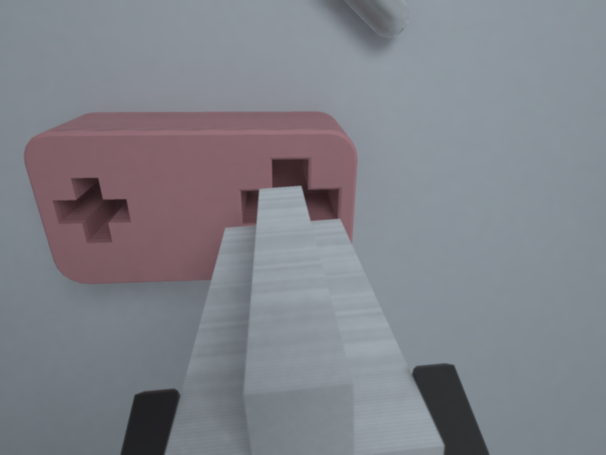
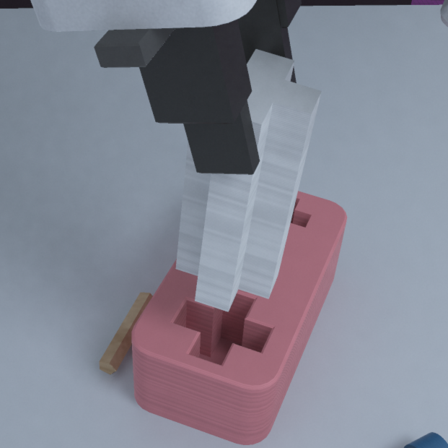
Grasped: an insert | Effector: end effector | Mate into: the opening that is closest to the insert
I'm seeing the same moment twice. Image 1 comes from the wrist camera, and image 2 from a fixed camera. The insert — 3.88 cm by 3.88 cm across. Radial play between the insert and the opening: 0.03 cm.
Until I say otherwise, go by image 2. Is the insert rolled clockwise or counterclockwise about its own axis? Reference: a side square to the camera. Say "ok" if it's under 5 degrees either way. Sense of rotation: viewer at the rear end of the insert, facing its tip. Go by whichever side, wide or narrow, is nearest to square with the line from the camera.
Clockwise

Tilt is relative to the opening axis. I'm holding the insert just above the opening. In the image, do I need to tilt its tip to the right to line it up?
Yes

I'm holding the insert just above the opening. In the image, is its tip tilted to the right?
No

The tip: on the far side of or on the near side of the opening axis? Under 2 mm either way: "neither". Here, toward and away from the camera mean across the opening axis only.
Far side

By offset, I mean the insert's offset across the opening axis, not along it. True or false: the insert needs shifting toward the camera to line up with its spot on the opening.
True

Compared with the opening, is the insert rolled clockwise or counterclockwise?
Counterclockwise

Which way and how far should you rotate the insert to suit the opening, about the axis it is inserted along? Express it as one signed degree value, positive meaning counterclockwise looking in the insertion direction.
-3°

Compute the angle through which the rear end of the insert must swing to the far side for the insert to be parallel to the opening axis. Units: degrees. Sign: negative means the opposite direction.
1

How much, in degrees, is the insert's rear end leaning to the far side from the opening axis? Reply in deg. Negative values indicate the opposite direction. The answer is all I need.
-1

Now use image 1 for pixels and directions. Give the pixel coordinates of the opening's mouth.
(290, 207)

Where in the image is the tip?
(284, 241)

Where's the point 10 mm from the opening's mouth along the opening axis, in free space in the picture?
(291, 217)

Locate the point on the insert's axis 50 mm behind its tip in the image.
(292, 329)

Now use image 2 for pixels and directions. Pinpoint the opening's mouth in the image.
(223, 324)

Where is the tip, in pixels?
(227, 272)

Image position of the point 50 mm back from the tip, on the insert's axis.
(243, 177)

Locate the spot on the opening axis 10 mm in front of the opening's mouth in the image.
(224, 308)

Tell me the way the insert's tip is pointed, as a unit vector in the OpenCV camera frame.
[-0.15, 0.67, 0.73]

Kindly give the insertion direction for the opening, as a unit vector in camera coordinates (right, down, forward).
[-0.10, 0.69, 0.72]

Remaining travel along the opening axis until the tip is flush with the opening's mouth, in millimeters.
28.1 mm

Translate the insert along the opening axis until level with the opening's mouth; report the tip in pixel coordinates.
(223, 318)

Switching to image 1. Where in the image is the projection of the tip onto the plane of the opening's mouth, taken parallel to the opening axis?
(282, 210)

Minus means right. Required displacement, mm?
-3.4 mm

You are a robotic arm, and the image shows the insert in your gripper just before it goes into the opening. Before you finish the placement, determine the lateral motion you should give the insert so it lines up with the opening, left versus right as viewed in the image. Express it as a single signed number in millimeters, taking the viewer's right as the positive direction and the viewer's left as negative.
+3.4 mm
